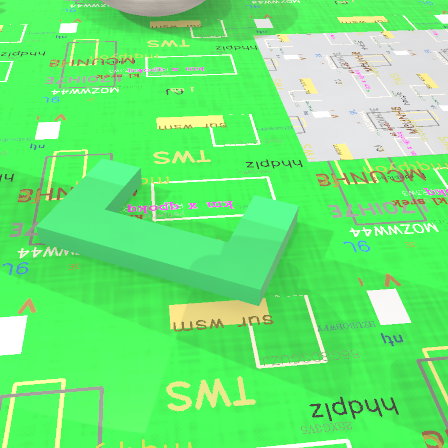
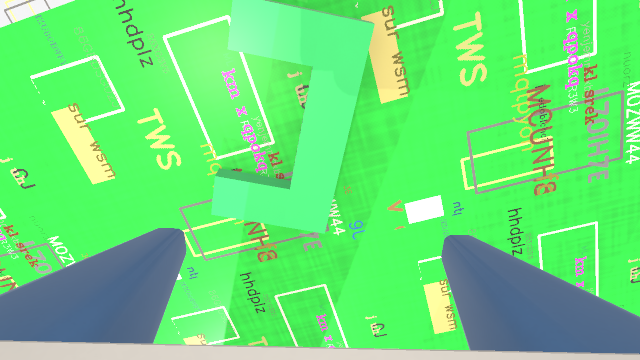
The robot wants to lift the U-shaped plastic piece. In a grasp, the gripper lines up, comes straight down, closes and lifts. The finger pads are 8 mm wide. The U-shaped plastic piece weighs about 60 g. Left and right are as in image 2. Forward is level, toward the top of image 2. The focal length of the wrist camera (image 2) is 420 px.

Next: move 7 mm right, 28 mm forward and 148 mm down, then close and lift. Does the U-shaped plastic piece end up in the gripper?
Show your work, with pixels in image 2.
Open fingertips: [273, 39] and [390, 43]
Their height above the table: 3 mm
Way in: a finger hits the U-shaped plastic piece at [263, 37].
Answer: No
